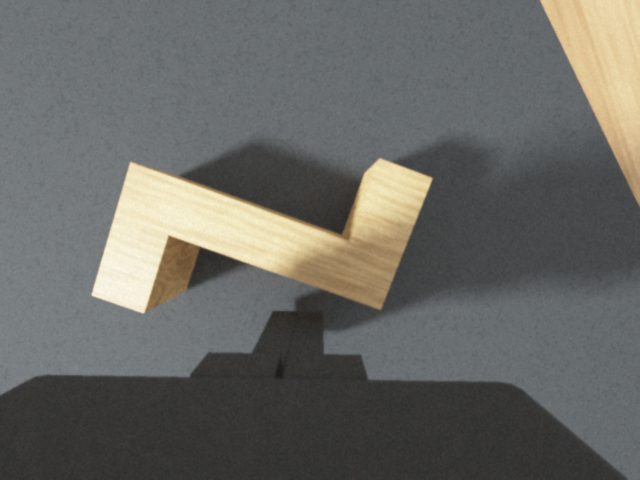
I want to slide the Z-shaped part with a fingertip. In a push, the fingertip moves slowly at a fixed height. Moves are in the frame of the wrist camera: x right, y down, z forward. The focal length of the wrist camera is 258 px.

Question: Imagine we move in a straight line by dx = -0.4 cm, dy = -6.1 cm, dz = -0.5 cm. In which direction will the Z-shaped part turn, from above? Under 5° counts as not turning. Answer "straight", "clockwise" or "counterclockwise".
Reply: counterclockwise

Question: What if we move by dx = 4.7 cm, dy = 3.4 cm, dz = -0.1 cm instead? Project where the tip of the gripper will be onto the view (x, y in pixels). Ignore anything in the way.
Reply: (393, 398)

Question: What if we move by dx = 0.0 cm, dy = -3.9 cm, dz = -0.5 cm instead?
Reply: (297, 247)
